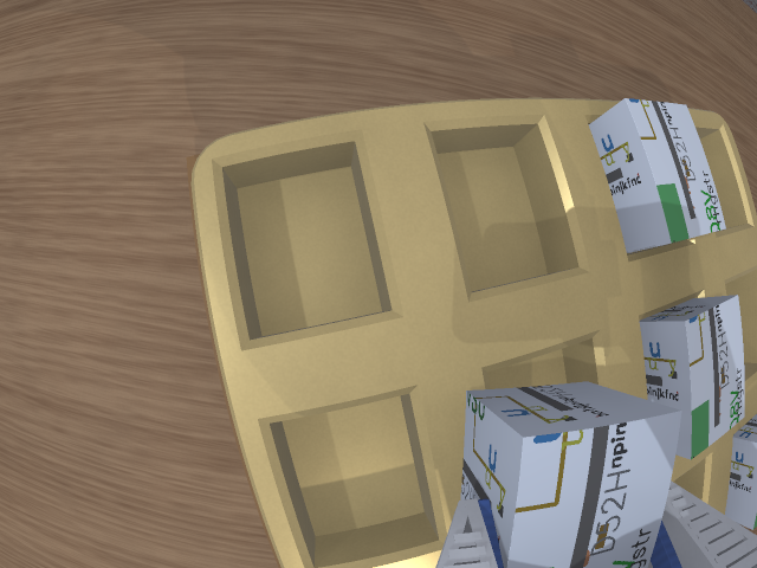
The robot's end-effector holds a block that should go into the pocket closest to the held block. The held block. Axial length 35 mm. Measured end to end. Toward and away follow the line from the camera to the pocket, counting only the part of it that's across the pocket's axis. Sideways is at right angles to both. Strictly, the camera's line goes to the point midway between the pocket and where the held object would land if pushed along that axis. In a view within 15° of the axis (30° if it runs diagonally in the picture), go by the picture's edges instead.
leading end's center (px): (524,466)
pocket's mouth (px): (558,431)
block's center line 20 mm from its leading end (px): (559,500)
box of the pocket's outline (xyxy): [490, 338, 608, 519]
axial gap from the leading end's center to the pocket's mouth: 4 mm
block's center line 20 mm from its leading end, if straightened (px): (568,496)
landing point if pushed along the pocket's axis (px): (518,461)
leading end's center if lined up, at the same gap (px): (565,434)
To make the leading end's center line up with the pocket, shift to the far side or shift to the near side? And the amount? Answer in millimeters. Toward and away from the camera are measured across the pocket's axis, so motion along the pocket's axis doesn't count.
far side, 6 mm
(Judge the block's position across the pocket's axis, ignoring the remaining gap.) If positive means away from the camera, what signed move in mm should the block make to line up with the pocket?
+6 mm
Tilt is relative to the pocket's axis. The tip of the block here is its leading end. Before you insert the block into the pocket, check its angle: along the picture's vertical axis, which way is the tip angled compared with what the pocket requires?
Up
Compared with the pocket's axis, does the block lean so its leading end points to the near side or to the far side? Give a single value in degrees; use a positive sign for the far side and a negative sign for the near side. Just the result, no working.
5
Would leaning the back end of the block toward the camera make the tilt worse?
Yes
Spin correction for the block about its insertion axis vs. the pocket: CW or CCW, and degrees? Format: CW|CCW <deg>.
CCW 12
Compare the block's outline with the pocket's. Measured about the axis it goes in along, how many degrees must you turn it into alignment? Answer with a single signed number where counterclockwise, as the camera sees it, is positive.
+12 degrees
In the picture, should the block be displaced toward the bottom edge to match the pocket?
No
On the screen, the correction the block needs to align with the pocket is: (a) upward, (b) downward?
(a) upward
